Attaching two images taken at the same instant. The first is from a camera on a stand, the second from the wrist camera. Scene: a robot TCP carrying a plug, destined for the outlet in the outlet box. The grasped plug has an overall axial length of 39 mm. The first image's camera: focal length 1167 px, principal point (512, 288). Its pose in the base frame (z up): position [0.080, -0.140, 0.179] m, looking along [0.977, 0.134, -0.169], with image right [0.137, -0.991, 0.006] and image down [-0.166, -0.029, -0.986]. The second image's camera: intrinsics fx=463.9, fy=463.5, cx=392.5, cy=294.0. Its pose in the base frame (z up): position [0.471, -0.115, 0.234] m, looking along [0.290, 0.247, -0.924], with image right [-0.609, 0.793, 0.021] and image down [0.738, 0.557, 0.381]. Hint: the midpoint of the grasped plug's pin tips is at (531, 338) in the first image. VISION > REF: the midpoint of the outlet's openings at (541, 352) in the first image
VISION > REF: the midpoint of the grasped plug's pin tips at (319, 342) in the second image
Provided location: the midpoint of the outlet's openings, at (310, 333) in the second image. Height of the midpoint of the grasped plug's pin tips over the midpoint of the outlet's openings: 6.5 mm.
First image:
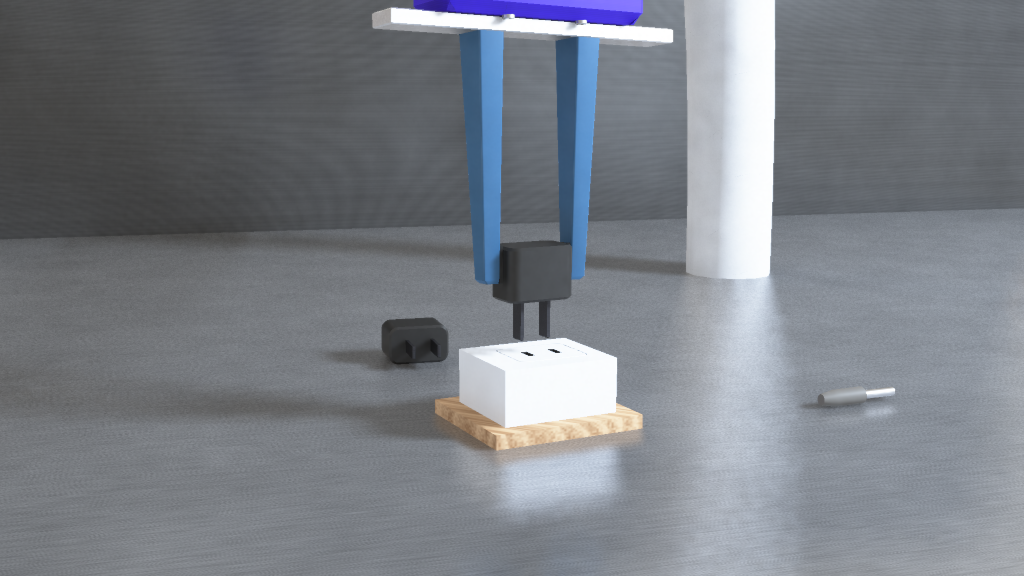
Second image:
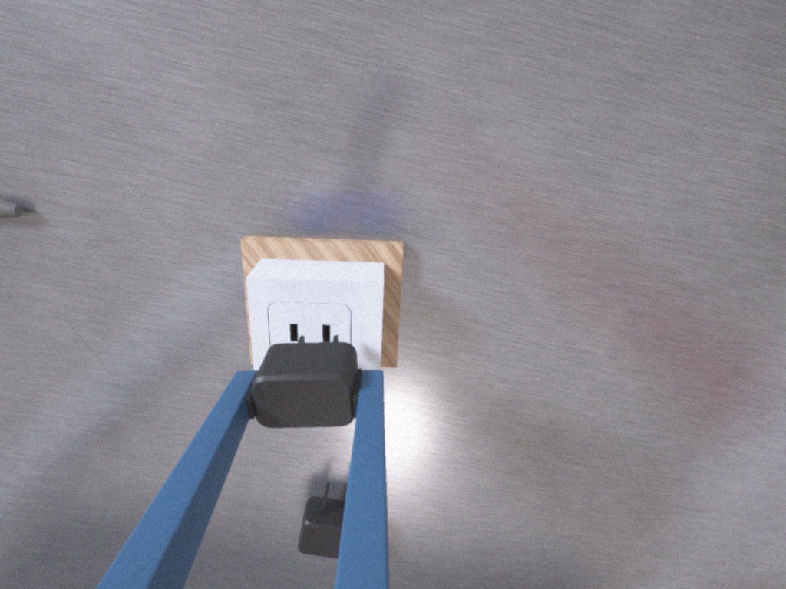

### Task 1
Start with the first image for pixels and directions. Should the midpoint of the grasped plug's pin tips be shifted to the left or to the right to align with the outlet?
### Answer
Right
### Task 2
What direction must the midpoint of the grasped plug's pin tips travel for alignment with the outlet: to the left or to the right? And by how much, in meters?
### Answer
0.0042 m right
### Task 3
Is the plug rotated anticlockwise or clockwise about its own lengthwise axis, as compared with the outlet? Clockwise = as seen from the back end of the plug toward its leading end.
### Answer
Anticlockwise
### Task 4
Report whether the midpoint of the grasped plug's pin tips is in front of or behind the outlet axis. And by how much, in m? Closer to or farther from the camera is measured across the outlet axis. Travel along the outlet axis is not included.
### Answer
0.0018 m in front
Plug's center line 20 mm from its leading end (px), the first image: (531, 290)
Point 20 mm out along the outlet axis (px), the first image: (541, 305)
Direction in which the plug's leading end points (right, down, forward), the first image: [-0.01, 0.99, 0.17]
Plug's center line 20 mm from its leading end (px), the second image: (312, 370)
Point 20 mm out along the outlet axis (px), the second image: (302, 359)
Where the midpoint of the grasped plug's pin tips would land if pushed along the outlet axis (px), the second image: (321, 334)
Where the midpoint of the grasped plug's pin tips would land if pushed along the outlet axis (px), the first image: (531, 353)
